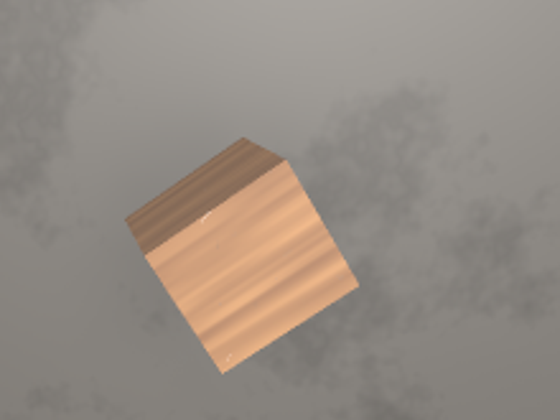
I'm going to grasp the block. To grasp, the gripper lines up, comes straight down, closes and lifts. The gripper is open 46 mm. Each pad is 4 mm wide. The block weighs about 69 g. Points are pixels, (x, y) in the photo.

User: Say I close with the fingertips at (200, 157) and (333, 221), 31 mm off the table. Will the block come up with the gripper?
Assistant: No
